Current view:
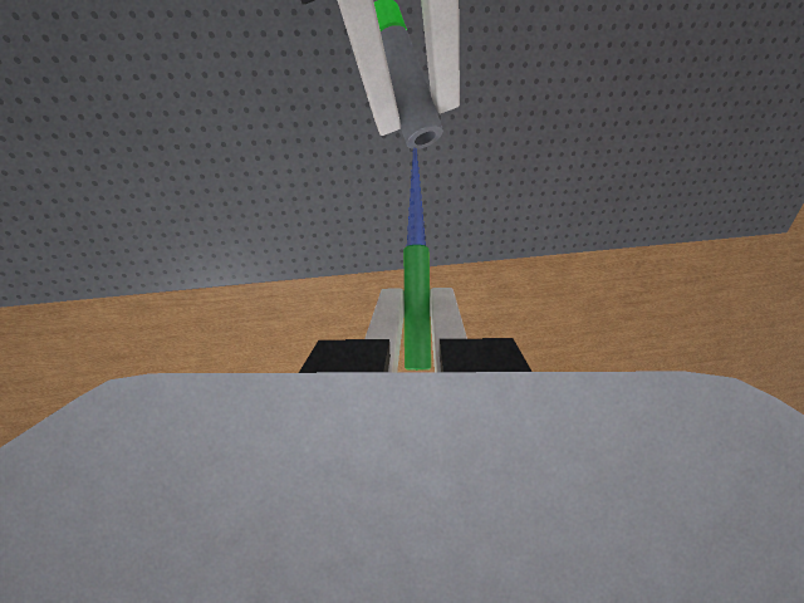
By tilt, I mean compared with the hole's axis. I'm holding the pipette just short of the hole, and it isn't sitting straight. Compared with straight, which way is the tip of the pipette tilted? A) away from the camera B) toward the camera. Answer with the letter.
A
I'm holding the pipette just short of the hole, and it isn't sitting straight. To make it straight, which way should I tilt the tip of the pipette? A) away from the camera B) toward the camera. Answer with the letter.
B
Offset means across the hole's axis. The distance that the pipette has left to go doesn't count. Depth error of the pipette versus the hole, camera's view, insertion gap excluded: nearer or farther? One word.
farther
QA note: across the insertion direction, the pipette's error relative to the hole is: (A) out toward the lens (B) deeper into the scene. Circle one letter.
B
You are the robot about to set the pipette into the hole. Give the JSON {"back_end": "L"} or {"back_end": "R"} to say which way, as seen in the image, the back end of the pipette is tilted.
{"back_end": "L"}
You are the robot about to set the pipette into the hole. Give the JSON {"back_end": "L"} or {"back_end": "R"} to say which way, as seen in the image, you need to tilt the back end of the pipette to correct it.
{"back_end": "R"}
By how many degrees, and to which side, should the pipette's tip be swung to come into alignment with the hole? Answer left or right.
17 degrees, left
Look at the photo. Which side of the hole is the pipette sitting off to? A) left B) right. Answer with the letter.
A
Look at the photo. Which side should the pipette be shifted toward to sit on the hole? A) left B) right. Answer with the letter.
B
